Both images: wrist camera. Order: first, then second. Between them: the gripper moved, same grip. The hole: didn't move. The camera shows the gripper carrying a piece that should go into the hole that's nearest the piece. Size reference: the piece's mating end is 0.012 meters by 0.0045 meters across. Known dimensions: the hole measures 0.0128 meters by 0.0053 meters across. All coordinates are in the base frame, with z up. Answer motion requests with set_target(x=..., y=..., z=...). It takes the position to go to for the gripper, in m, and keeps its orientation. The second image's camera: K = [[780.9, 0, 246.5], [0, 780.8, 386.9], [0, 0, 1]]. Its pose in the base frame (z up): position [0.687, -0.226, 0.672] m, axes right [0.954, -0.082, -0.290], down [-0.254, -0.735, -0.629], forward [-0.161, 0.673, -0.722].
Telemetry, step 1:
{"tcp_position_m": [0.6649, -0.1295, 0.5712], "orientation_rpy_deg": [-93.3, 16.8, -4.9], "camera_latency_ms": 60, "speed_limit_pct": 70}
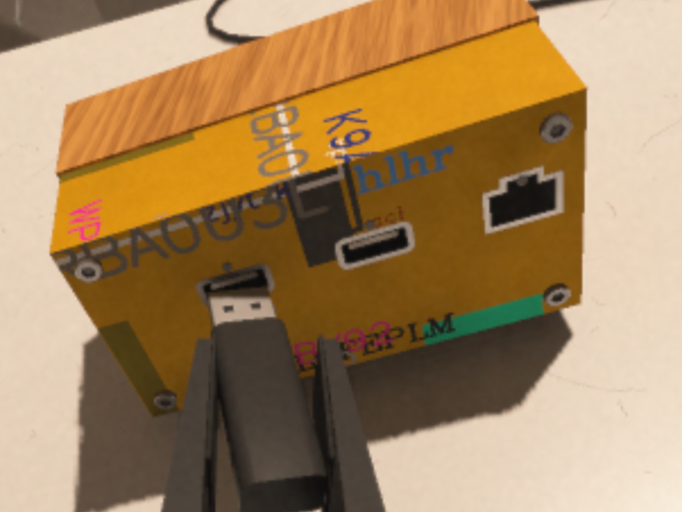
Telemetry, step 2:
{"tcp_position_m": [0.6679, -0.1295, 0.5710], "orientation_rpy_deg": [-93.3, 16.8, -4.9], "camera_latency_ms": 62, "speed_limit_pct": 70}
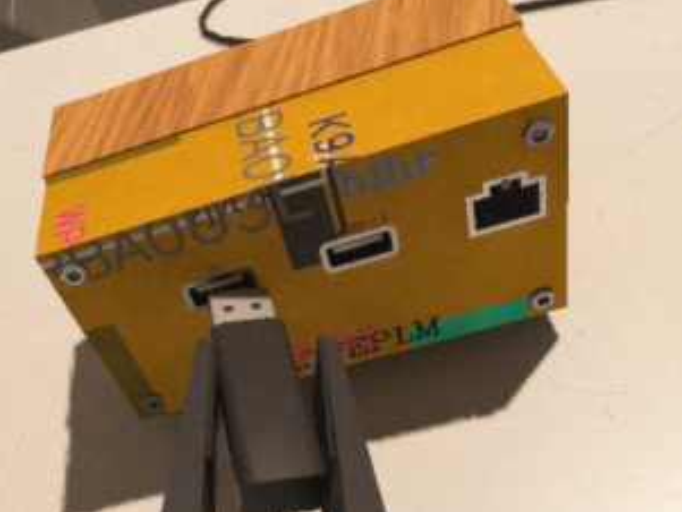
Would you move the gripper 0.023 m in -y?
set_target(x=0.6679, y=-0.1525, z=0.5710)
